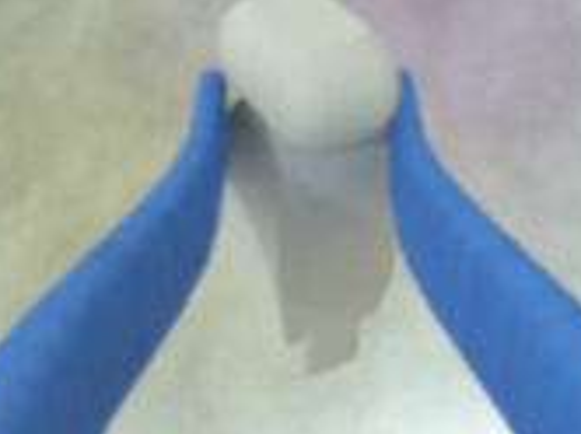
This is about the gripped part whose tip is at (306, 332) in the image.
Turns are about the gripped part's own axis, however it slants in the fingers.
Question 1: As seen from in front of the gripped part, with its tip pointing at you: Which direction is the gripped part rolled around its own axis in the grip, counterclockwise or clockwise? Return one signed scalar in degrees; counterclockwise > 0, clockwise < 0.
-27

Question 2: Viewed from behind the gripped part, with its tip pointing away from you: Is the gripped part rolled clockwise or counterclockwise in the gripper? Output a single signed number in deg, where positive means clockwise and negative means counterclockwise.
-27
